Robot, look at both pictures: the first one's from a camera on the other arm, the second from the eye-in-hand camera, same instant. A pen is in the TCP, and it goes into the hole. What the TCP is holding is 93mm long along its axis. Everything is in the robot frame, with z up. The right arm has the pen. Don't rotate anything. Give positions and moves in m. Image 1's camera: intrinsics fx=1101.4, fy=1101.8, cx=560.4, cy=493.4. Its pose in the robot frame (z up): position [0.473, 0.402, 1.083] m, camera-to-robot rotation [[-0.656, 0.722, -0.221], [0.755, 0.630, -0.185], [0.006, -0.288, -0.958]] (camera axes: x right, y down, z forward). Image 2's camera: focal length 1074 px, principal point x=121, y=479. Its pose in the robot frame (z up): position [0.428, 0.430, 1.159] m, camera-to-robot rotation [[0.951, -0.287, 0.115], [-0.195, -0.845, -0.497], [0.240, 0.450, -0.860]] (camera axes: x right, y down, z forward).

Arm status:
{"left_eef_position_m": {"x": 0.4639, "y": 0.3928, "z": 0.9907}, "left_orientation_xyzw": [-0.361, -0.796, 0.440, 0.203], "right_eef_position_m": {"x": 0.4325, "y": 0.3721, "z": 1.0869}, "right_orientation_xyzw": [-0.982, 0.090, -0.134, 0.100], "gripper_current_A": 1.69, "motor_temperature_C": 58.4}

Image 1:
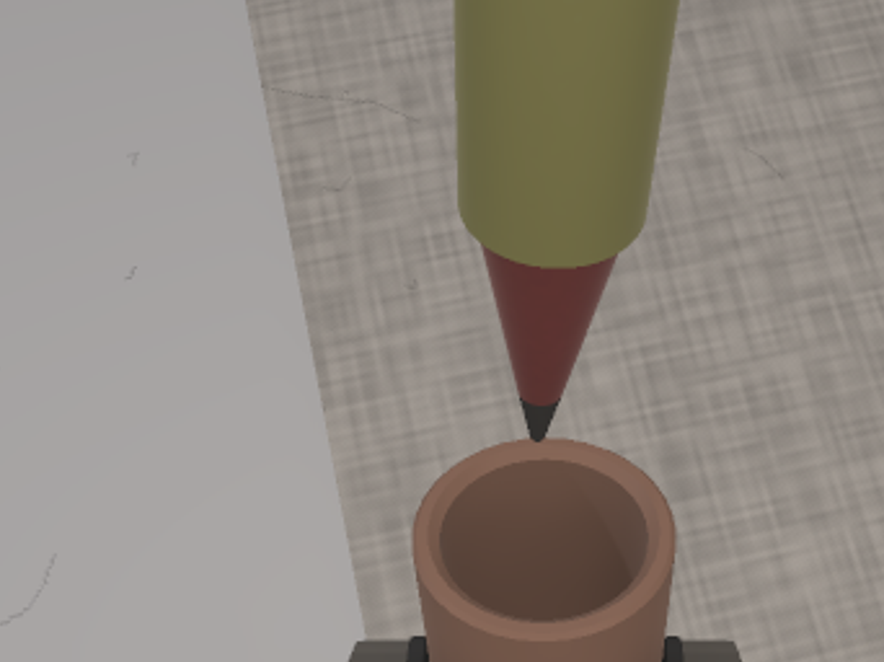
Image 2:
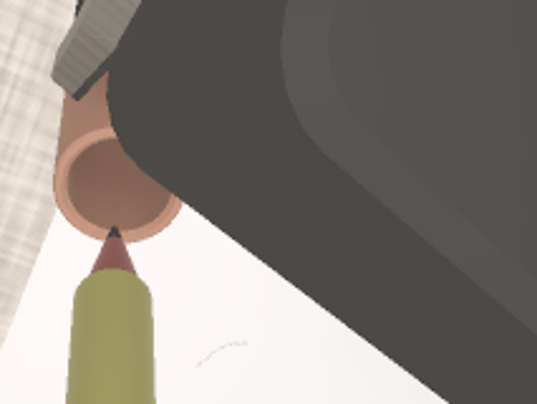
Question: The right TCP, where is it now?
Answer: {"x": 0.4325, "y": 0.3721, "z": 1.0869}
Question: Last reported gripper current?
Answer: 1.69 A
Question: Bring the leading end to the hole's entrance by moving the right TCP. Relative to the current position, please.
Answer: {"x": 0.0032, "y": 0.0033, "z": -0.0073}
